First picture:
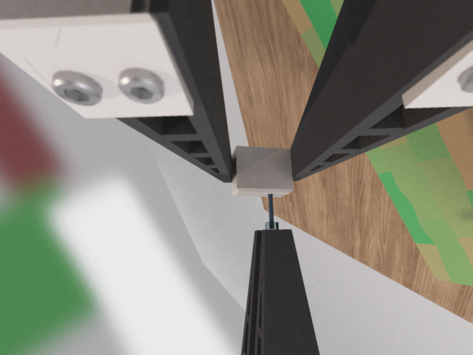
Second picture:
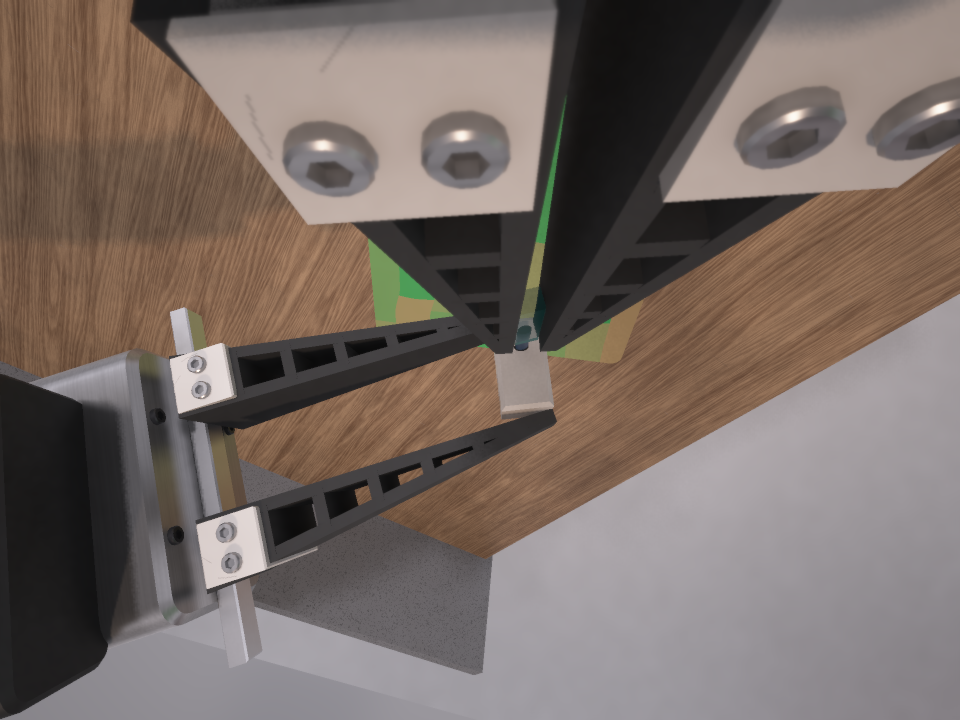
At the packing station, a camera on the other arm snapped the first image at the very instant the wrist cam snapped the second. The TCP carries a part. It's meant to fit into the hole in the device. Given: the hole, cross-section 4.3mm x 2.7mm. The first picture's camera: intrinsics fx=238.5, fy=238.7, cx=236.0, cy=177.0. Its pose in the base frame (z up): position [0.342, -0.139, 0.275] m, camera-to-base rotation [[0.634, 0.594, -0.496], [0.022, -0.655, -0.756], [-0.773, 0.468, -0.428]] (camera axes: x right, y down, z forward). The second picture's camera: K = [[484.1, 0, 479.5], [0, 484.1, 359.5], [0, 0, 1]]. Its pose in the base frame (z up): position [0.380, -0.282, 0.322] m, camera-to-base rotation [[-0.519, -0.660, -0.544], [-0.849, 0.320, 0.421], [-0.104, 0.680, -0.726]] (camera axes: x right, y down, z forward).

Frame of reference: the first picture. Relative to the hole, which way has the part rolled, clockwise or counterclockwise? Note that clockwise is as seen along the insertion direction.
counterclockwise

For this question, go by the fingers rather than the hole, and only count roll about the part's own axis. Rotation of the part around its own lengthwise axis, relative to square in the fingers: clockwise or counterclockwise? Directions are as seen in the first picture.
counterclockwise

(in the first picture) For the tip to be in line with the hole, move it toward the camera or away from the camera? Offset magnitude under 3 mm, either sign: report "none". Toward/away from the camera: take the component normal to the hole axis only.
none
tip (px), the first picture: [270, 194]
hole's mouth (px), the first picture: [270, 194]
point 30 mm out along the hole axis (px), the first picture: [273, 258]
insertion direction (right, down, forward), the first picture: [-0.01, -0.97, 0.24]
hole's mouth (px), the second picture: [521, 346]
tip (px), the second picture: [521, 346]
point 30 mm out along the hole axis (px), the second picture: [526, 313]
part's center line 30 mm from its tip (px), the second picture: [527, 312]
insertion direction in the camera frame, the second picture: [0.04, 0.23, 0.97]
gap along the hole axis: 0 mm
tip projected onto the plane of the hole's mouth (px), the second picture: [521, 346]
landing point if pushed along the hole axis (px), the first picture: [270, 194]
